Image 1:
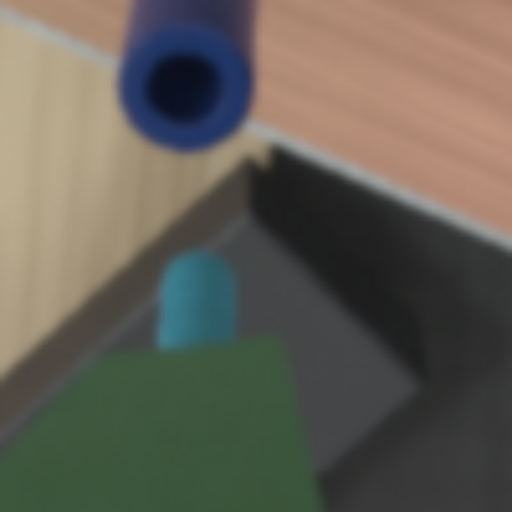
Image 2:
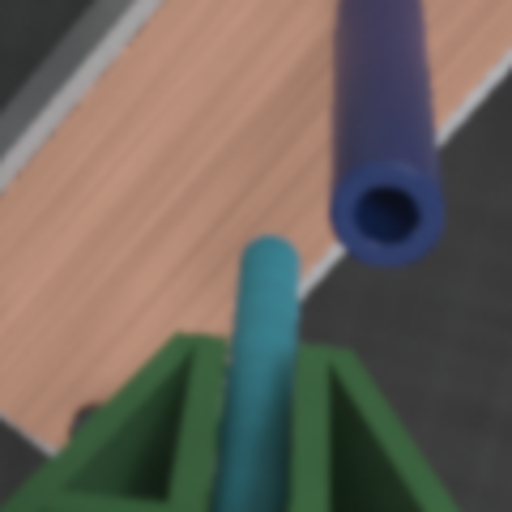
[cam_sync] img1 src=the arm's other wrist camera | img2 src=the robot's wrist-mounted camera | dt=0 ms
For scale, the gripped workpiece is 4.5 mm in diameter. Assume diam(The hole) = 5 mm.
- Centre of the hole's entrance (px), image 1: [185, 90]

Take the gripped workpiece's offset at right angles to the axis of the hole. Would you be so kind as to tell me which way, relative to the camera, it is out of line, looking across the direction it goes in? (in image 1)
Away from the camera

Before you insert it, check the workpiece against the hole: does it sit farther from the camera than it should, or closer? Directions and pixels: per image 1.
Farther
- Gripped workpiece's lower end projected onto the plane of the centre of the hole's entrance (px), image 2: [275, 202]
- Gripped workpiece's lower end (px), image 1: [199, 285]
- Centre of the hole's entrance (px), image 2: [386, 217]
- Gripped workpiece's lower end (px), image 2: [270, 262]

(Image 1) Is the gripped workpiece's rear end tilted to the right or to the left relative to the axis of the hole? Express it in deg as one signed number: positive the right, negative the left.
1
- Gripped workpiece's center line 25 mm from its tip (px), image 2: [251, 470]
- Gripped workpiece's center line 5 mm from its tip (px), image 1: [197, 325]
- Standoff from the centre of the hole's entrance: 10 mm
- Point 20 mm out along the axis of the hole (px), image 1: [169, 231]
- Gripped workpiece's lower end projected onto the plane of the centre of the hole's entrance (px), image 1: [204, 215]
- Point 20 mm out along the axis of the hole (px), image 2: [391, 353]
